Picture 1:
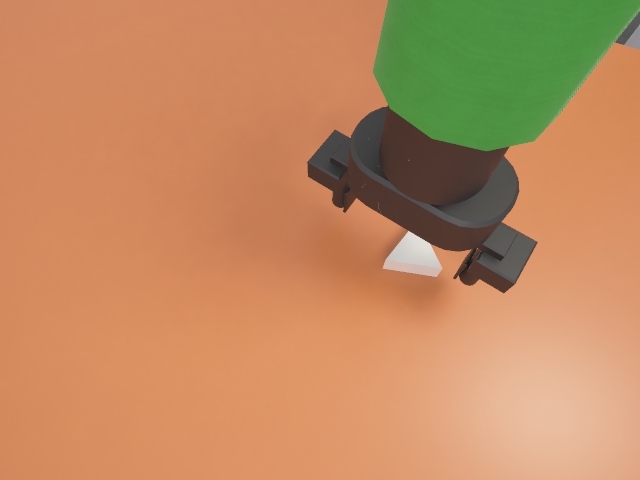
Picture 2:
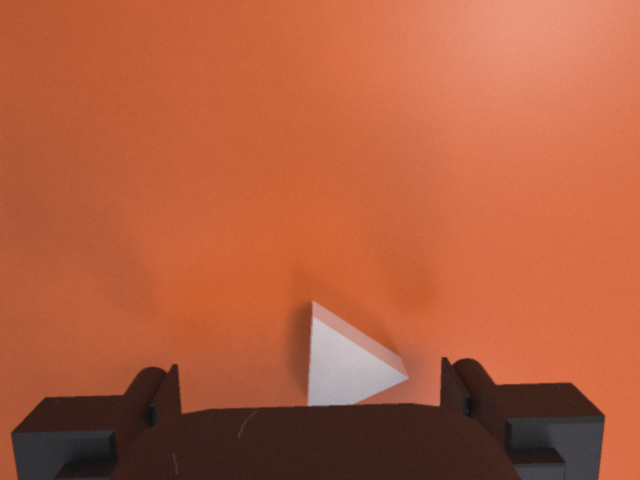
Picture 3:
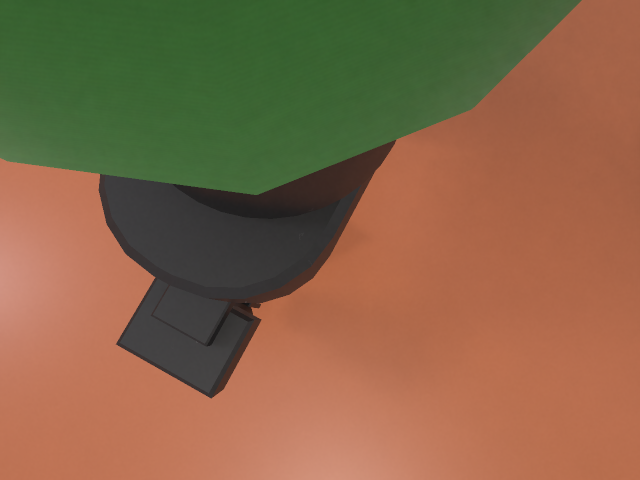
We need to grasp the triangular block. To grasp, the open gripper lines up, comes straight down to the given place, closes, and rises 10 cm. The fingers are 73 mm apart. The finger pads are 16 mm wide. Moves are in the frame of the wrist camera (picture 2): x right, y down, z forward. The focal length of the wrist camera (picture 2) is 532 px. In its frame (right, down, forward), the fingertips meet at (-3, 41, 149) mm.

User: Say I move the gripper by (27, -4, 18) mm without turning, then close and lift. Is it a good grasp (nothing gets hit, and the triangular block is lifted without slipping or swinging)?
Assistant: Yes.
